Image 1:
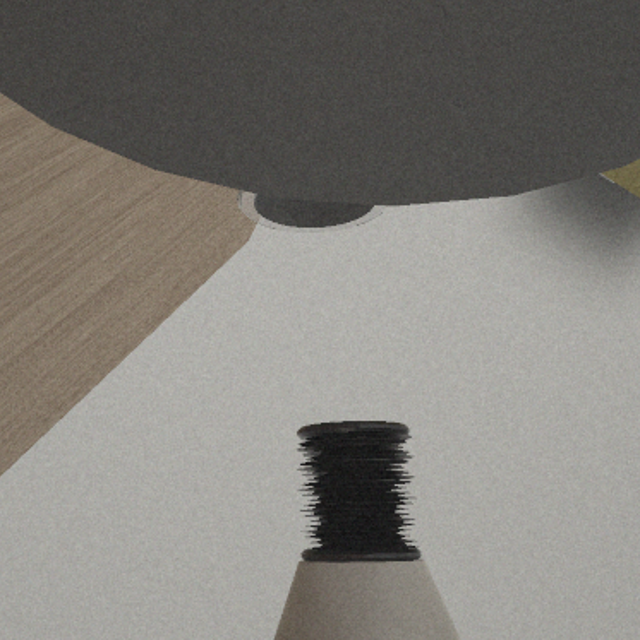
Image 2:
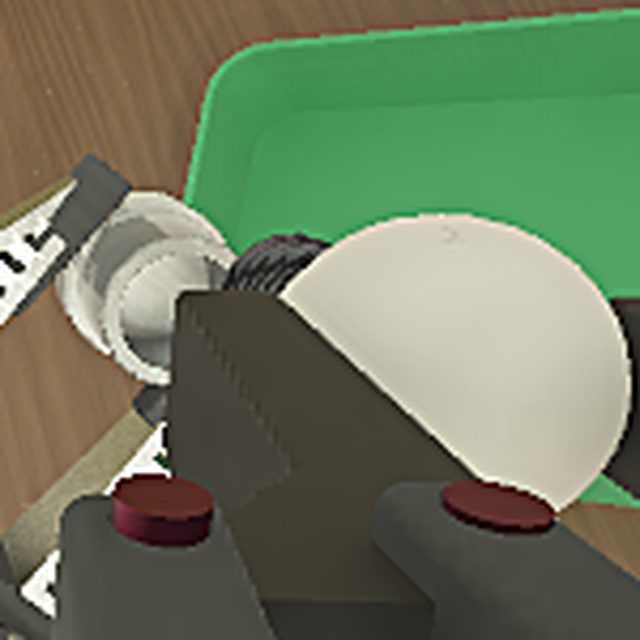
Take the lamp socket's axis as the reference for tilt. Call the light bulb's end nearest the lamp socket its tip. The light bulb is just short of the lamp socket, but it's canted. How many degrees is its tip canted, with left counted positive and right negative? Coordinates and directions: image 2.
+2.1°
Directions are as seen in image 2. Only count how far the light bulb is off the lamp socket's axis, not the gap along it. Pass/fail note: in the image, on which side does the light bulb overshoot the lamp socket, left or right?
Right
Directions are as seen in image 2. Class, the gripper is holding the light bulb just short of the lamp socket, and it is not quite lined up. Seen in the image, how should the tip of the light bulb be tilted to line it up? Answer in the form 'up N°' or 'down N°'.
up 3.0°
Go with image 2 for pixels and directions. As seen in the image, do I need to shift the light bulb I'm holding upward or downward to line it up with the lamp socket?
downward
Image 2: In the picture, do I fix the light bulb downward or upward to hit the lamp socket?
Fix it downward in the picture.
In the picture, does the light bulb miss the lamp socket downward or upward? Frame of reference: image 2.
It misses upward in the picture.
